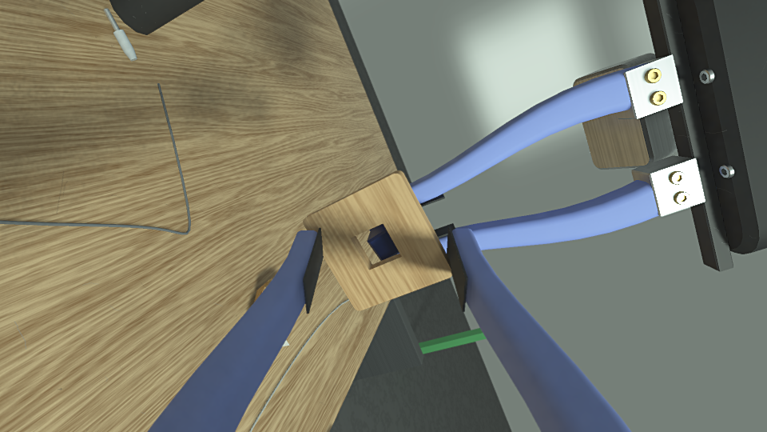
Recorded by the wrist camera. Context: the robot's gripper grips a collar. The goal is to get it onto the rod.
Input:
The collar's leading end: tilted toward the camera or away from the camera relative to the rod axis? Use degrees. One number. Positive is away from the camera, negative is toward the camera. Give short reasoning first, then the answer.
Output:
Leading end at (379, 242)
10 mm back along its center line: (371, 254)
If it were straight, that would be at (376, 251)
The difference has a component of 4.6 px away from the camera
At about 2.89 px/mm, that's 4.6 / 2.89 = 1.6 mm
Its tail end leans asin(1.6 / 10) = 9° that way, so its leading end points toward the camera
Final answer: -9

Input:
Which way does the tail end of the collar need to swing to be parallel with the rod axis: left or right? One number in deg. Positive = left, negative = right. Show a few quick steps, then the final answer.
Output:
Leading end at (379, 242)
10 mm back along its center line: (371, 254)
If it were straight, that would be at (376, 251)
The difference has a component of 4.5 px left
At about 3.04 px/mm, that's 4.5 / 3.04 = 1.5 mm
Its tail end leans asin(1.5 / 10) = 9° that way, so its leading end points right
Final answer: -9

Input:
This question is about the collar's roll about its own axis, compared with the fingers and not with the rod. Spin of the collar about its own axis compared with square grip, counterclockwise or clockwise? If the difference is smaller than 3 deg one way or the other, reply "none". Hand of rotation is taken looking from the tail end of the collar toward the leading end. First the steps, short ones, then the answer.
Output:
Across its leading end, its midline runs from (351, 193) to (405, 288)
Square in the fingers, that would run from (378, 187) to (379, 291)
So it's rolled about 29° counterclockwise
Final answer: counterclockwise

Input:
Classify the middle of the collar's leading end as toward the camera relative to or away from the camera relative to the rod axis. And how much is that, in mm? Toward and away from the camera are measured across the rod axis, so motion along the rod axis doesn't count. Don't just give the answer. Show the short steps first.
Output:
Leading end at (379, 242), rod at (385, 245)
Gap along the axis ≈ 5.8 mm
Pushed straight on, it lands at (380, 237)
Its miss has a component of 6.8 px toward the camera
Scale that way ≈ 2.62 px/mm
Offset = 6.8 / 2.62 = 2.6 mm
Final answer: 2.6 mm toward

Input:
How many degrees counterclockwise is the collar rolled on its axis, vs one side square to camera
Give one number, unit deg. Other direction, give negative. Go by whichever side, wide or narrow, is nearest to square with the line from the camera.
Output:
-32

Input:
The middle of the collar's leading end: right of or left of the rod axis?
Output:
left

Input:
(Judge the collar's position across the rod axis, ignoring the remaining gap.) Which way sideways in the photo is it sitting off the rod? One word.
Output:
left

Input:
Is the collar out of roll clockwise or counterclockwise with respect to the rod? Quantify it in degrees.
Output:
6 deg clockwise

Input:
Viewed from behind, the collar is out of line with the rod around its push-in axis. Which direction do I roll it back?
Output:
Counterclockwise
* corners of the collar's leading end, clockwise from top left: (305, 215), (401, 168), (455, 269), (360, 305)
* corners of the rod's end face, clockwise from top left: (369, 242), (389, 230), (401, 249), (382, 261)
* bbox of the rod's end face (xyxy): [369, 230, 401, 261]
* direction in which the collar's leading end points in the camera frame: [0.23, -0.34, 0.91]
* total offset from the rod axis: 3.7 mm
